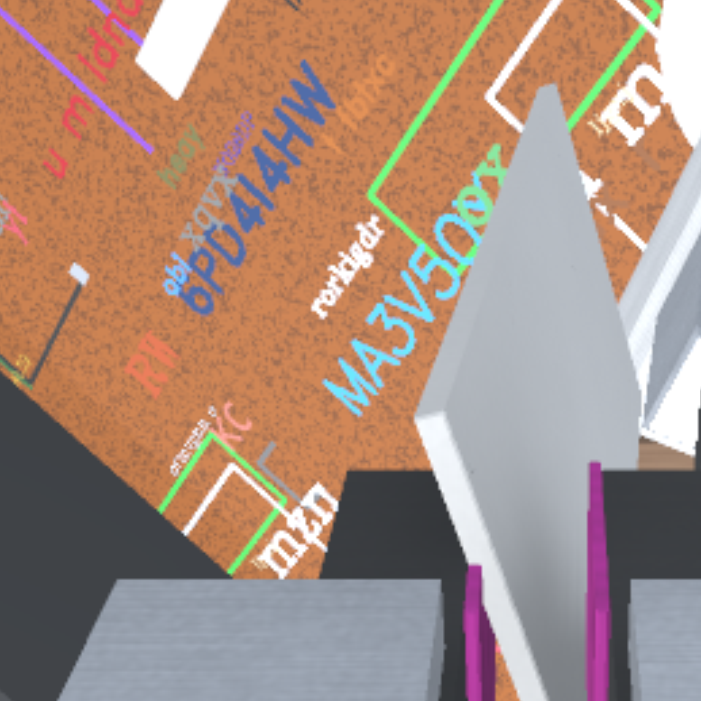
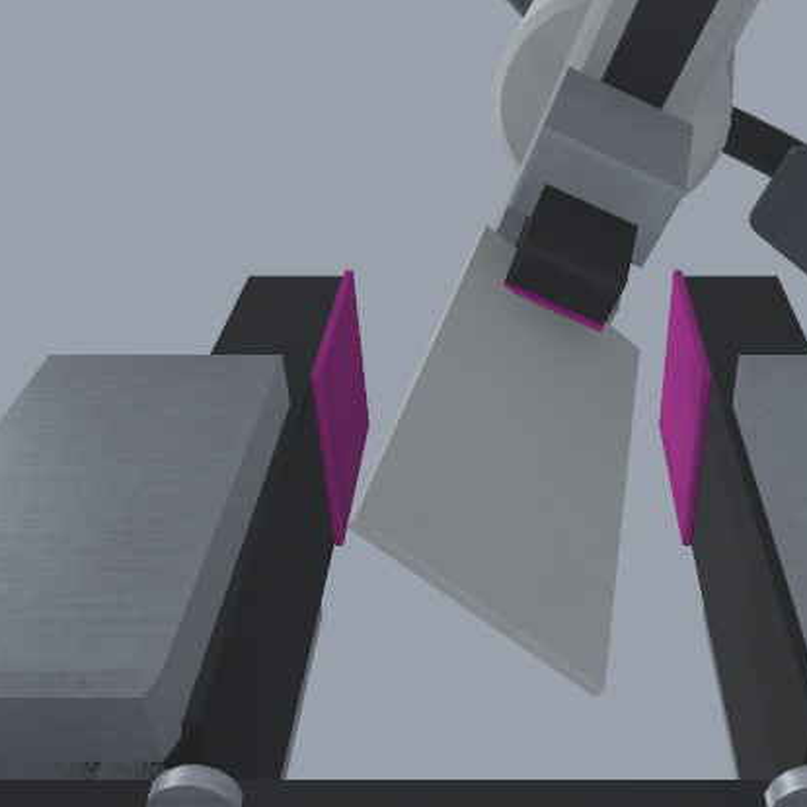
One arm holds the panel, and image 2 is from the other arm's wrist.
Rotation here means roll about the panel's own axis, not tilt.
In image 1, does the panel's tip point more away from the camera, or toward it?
away
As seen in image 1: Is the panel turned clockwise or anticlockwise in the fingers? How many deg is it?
16° anticlockwise
